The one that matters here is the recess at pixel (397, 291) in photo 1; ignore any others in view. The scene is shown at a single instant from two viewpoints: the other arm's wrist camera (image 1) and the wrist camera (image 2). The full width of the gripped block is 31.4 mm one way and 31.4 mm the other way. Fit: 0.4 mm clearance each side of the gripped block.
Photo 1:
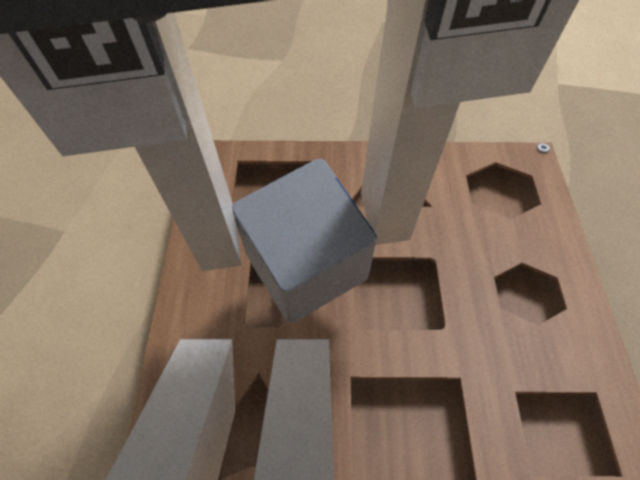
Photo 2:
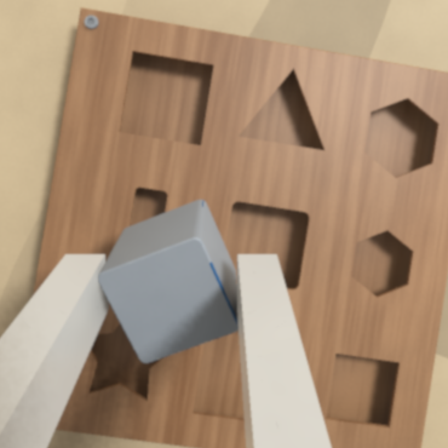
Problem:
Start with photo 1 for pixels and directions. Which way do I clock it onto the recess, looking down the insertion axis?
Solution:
Clockwise
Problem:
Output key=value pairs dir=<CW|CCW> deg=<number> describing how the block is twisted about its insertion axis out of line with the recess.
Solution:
dir=CCW deg=31.6
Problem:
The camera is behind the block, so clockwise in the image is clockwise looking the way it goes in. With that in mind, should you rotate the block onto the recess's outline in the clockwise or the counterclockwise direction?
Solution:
Rotate it in the clockwise direction.
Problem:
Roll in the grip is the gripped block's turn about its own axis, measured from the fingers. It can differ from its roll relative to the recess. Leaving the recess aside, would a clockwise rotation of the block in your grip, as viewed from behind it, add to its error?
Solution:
No
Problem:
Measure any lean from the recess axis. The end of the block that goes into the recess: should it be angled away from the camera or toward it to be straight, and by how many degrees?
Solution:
Toward the camera, 16.0°
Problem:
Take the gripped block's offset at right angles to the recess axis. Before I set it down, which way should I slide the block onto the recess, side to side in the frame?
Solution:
Right
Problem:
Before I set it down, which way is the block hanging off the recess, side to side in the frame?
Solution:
Left
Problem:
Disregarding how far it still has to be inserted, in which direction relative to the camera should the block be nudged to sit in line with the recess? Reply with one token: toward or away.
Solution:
away
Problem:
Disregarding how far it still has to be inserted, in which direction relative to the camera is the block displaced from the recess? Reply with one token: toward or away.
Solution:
toward
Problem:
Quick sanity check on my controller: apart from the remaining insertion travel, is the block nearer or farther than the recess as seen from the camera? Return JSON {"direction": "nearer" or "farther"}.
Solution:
{"direction": "nearer"}
